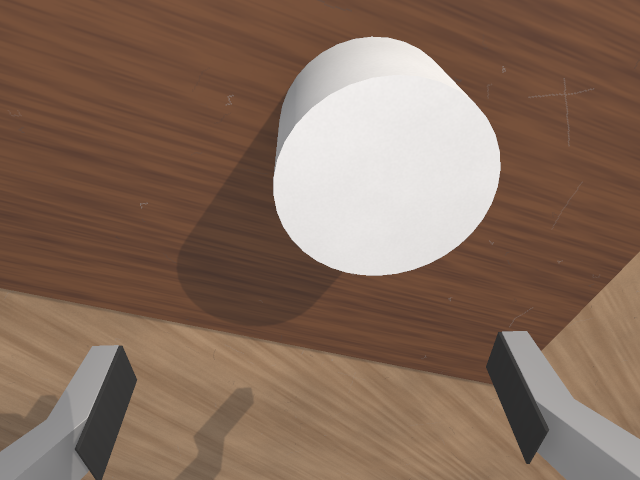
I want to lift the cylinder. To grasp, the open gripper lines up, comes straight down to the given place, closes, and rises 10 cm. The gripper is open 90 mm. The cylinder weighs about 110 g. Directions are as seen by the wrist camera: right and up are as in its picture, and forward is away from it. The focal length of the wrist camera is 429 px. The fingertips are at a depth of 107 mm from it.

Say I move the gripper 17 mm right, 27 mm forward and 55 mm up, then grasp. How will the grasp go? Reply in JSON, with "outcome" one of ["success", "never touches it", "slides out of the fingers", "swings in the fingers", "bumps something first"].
{"outcome": "success"}

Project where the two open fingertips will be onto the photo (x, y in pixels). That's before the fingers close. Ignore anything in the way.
[222, 161] and [510, 154]

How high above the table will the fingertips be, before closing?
20 mm

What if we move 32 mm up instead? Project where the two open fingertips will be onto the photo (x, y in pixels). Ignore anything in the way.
[130, 232] and [491, 222]

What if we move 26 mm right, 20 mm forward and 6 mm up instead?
[249, 322] and [552, 312]
